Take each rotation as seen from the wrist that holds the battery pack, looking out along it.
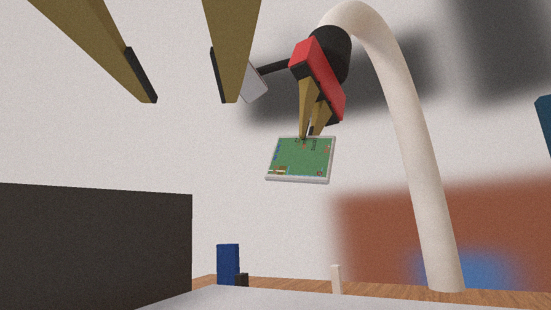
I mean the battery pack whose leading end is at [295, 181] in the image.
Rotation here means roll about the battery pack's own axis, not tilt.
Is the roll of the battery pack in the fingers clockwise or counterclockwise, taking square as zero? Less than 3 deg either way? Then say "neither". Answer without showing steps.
counterclockwise
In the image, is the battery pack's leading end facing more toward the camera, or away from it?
toward
